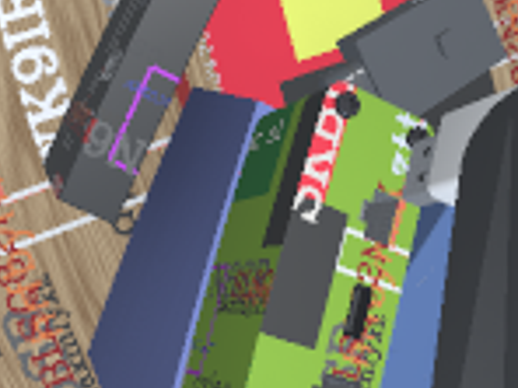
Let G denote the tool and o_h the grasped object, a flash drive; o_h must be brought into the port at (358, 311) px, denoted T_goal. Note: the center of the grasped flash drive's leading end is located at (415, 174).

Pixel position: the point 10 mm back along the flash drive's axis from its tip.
(447, 164)
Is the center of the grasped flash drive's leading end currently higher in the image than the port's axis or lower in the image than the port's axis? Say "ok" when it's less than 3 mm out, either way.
Higher
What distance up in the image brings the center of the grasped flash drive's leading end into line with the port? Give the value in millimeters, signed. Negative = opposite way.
-27
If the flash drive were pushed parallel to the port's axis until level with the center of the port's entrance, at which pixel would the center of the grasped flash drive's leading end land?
(330, 194)
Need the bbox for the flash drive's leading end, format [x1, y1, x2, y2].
[400, 142, 431, 207]
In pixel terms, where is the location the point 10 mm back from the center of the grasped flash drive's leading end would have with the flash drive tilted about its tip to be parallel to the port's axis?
(446, 167)
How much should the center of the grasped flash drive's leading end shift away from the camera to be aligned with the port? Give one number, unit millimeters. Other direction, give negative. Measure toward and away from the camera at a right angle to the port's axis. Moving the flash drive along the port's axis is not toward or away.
4
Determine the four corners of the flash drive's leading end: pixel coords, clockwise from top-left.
(412, 142), (431, 151), (418, 207), (400, 199)
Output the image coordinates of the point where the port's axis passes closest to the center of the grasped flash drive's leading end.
(448, 311)
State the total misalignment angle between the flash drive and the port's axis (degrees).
4
